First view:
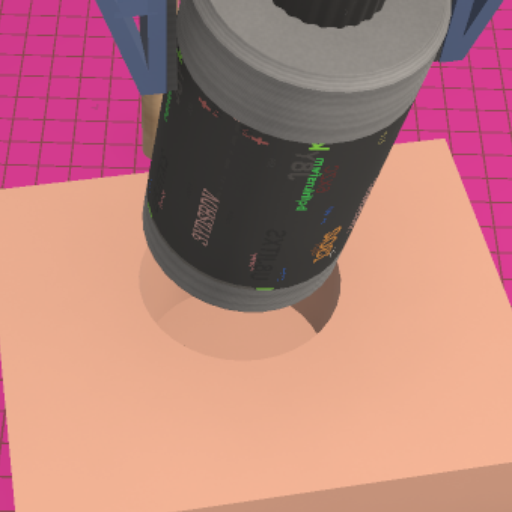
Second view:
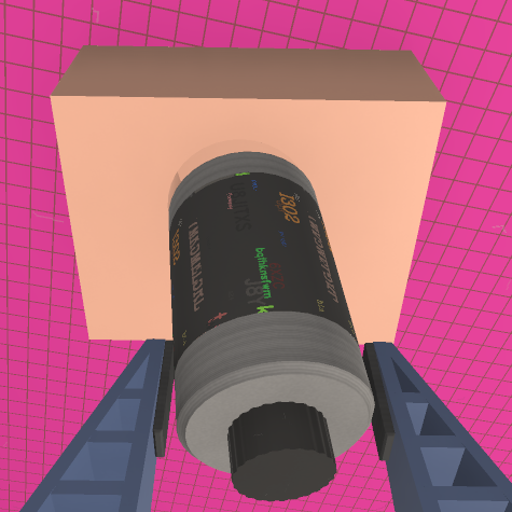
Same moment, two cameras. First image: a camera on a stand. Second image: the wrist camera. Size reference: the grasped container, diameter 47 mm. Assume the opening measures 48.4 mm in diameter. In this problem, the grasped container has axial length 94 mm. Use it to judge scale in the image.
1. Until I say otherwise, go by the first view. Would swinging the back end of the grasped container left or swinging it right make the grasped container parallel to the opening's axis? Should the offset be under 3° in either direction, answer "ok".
left
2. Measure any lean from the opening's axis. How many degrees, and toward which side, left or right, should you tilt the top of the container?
7.9 degrees, left
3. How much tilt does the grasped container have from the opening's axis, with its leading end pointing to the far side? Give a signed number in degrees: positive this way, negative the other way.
7.8
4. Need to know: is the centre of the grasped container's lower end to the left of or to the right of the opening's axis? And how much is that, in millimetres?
left, 0.3 mm
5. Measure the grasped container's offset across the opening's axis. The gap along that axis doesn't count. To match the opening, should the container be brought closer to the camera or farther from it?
Closer
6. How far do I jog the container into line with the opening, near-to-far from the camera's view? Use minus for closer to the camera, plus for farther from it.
-5.3 mm
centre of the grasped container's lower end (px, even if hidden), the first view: [241, 227]
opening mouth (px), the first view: [239, 277]
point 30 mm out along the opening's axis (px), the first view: [245, 192]
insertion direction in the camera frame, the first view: [-0.02, 0.56, 0.83]
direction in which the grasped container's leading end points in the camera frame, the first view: [-0.15, 0.43, 0.89]
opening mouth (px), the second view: [239, 207]
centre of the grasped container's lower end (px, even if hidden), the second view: [242, 211]
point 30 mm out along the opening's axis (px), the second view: [239, 256]
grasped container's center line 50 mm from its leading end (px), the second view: [261, 329]
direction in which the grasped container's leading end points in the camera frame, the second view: [-0.09, -0.74, 0.67]
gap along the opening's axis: 12.0 mm
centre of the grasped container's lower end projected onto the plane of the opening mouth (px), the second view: [242, 194]
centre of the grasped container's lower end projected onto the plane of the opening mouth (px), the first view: [239, 260]
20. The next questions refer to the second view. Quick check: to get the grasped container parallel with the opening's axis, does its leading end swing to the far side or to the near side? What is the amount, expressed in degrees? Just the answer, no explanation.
far side, 9.5°
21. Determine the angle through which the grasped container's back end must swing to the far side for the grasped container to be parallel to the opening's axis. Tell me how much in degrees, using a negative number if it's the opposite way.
-9.5
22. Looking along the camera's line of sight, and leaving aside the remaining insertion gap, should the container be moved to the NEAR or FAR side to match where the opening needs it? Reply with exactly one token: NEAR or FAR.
FAR
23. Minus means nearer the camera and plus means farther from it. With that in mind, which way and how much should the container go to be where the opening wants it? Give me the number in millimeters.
+5.2 mm
